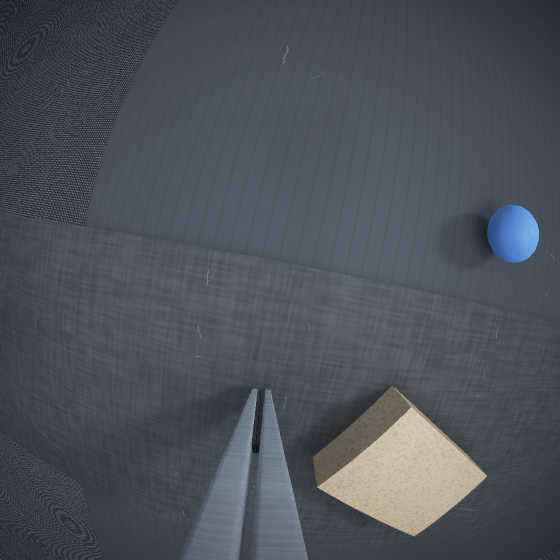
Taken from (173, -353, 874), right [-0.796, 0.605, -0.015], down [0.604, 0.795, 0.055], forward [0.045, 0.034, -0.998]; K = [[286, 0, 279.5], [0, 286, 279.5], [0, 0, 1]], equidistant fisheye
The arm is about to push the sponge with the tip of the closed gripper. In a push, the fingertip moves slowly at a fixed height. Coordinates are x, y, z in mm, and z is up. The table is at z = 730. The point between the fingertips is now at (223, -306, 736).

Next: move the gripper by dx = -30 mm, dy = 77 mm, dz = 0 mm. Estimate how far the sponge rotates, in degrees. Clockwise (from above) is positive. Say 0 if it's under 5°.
0

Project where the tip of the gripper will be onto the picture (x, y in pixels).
(381, 450)

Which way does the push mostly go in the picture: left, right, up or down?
right
